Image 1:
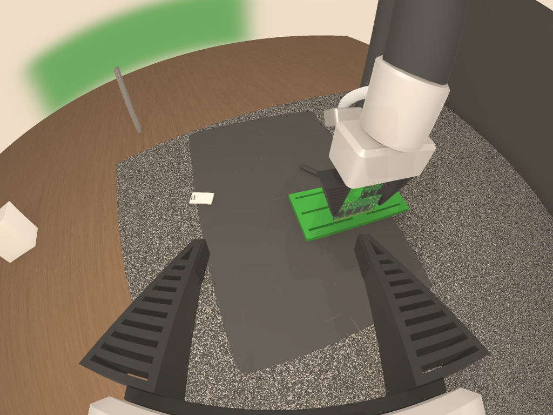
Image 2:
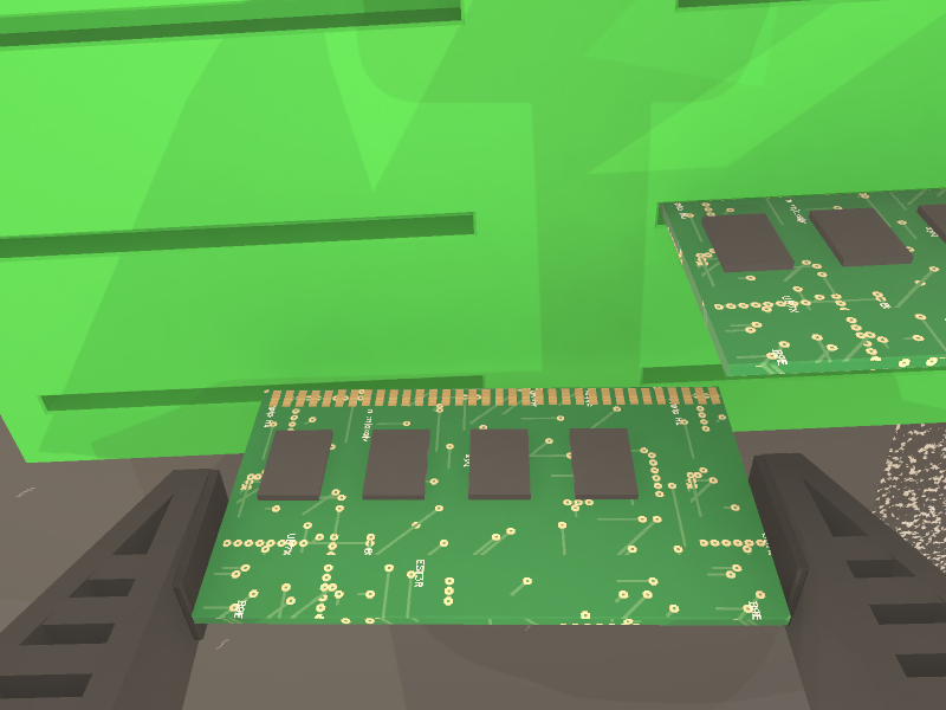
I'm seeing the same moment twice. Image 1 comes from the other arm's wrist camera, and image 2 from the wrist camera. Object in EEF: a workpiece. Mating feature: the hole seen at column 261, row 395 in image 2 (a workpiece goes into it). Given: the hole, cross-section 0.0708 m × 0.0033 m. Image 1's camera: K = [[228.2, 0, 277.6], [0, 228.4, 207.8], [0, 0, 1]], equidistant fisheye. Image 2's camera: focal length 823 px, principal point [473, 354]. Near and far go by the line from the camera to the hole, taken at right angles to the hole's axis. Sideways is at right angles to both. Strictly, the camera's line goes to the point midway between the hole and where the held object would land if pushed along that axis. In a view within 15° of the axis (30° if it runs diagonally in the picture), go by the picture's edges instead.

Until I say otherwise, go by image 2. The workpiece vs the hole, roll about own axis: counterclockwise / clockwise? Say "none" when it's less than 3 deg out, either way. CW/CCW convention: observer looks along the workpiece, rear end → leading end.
none
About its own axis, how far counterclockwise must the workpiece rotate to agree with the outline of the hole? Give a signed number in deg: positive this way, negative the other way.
1
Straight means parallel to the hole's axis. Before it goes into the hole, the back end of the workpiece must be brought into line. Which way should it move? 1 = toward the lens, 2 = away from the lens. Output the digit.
1
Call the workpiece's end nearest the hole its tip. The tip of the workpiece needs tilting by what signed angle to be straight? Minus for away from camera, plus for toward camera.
-2°
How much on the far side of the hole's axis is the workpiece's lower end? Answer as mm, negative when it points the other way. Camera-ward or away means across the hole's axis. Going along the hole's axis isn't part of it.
-10
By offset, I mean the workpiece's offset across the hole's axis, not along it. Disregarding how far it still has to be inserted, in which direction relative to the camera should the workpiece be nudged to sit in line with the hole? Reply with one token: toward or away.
away
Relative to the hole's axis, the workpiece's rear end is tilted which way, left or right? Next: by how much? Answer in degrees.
left, 1 deg
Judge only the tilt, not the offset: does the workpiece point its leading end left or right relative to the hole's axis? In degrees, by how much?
right, 1 deg
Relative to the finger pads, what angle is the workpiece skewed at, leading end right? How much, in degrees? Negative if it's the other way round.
2
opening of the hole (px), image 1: [331, 223]
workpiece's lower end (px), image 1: [353, 215]
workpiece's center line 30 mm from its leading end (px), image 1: [359, 203]
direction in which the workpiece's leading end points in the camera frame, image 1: [0.00, 0.55, 0.84]
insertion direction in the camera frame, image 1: [-0.02, 0.58, 0.82]
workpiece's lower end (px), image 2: [489, 391]
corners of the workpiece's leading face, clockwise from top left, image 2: [273, 389], [709, 385], [707, 393], [275, 396]
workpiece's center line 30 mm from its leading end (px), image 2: [488, 551]
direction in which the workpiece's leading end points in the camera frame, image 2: [0.02, -0.63, 0.77]
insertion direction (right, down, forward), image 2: [-0.01, -0.61, 0.79]
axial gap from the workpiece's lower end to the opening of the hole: 4 mm
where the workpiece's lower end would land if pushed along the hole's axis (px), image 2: [489, 374]
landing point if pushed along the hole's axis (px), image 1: [352, 216]
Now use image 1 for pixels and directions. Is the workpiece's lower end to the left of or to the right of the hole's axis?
right
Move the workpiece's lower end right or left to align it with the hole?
left
